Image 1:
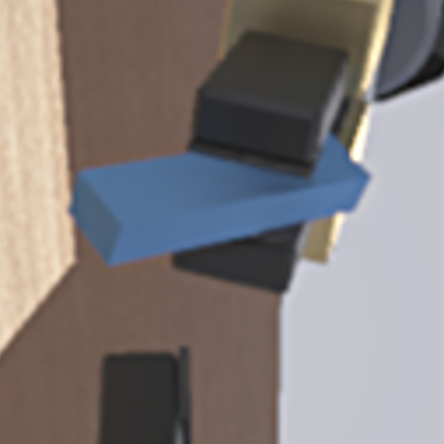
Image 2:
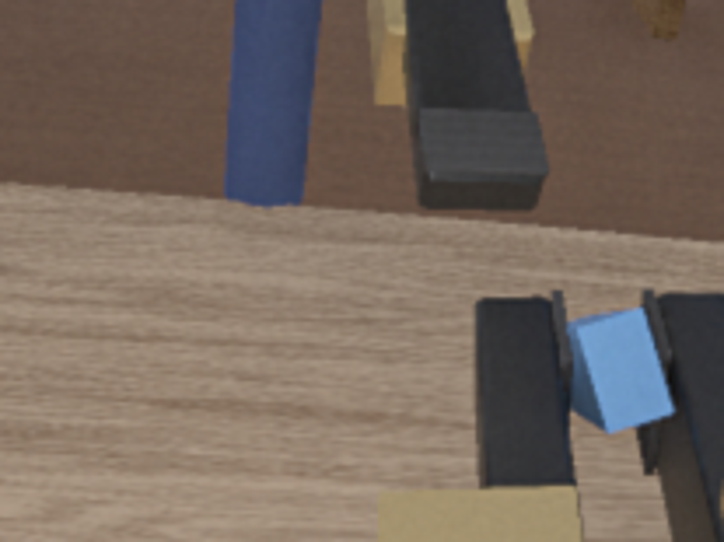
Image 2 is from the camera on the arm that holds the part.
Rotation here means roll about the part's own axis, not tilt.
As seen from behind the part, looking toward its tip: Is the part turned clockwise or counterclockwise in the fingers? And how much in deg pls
16° counterclockwise
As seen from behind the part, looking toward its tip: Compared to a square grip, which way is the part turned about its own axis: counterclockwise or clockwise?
Counterclockwise
